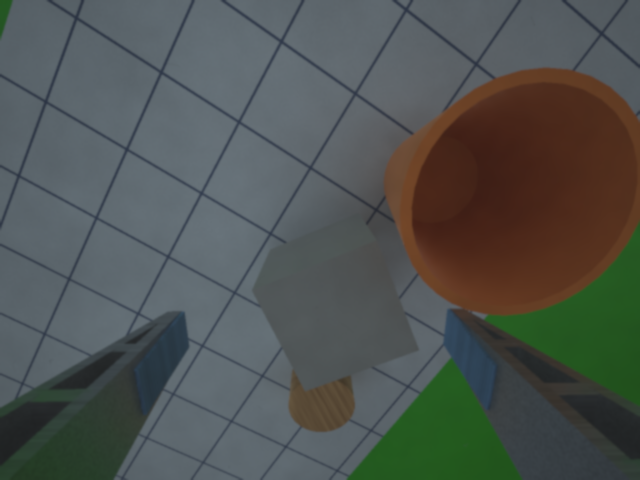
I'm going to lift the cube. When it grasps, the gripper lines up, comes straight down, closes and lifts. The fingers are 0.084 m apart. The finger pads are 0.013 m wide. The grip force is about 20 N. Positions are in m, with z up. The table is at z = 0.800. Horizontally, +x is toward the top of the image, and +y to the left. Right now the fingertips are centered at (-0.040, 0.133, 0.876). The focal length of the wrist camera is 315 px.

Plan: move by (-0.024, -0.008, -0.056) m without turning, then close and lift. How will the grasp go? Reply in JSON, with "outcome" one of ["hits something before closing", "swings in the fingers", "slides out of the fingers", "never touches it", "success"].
{"outcome": "success"}

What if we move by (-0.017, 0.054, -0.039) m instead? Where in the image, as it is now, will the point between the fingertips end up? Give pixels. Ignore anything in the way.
(199, 314)

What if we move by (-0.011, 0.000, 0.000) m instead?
(316, 356)

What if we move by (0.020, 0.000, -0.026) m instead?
(316, 246)

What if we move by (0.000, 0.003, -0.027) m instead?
(308, 292)
